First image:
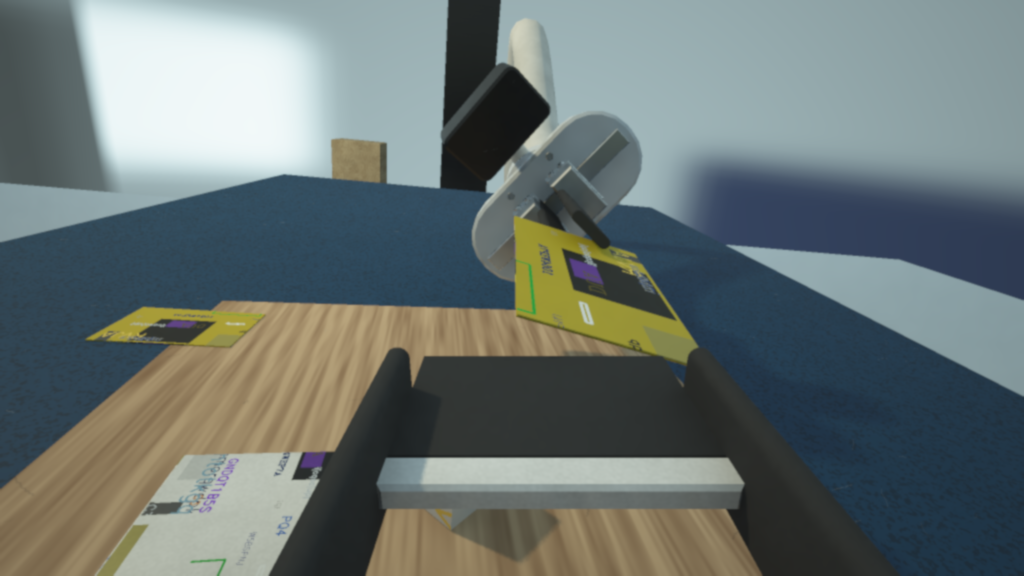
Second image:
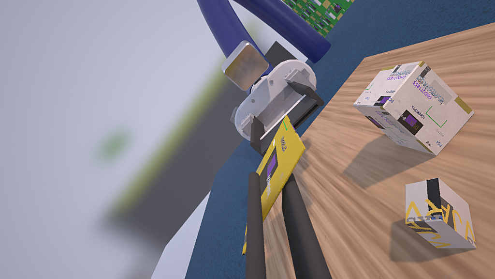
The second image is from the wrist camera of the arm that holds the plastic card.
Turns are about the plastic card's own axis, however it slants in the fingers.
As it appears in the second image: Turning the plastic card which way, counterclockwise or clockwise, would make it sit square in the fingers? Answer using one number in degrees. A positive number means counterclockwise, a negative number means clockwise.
26
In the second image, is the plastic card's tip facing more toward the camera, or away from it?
Away
